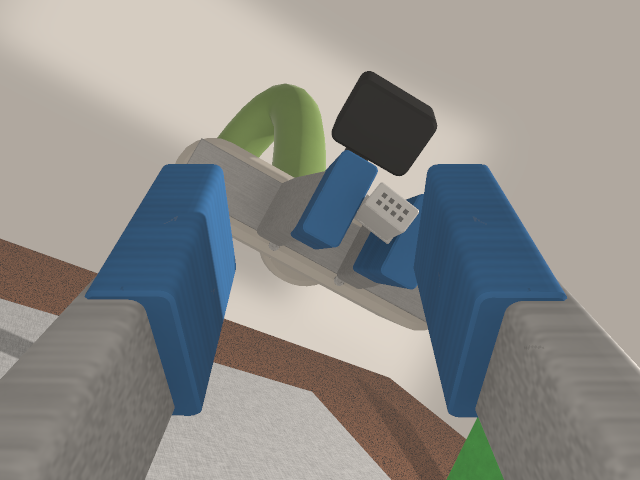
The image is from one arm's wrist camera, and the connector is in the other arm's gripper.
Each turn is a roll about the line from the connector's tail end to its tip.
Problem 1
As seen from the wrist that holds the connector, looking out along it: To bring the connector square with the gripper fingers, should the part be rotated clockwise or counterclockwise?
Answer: Clockwise

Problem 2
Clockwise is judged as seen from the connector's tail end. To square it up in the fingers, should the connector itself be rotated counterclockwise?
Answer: No
